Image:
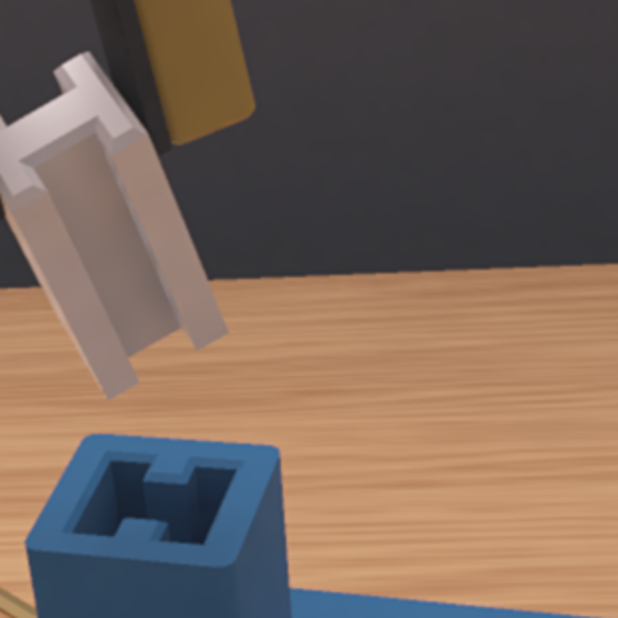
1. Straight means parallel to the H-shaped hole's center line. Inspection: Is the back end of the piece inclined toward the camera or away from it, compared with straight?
The back end is inclined 20° toward the camera.
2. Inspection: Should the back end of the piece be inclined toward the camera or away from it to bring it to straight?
The back end should be inclined 20° away from the camera.
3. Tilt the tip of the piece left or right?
Left
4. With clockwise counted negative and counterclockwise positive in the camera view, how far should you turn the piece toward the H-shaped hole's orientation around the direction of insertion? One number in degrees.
-37°
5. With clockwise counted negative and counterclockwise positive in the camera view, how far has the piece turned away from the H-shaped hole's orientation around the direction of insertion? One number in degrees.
+37°
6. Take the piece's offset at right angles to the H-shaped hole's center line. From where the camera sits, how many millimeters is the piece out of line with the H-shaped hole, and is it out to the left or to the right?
1 mm, to the right
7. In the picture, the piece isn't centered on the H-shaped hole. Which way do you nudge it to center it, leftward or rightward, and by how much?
Leftward, 1 mm
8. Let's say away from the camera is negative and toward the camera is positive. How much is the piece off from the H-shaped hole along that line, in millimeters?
+6 mm
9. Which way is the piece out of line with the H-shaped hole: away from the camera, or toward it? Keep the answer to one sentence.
It is out of line toward the camera.
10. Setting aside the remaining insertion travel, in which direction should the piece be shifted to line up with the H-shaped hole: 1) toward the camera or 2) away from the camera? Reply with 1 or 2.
2
